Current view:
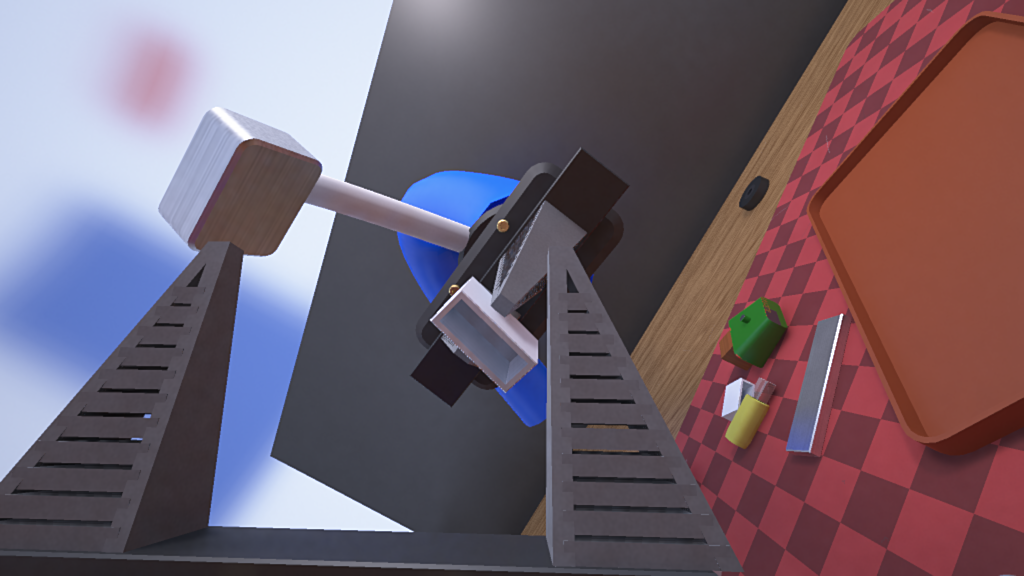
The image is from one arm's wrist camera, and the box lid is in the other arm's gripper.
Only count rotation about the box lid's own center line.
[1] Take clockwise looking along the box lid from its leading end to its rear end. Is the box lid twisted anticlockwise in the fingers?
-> no
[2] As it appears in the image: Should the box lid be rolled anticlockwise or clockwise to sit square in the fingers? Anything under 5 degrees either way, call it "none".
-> anticlockwise
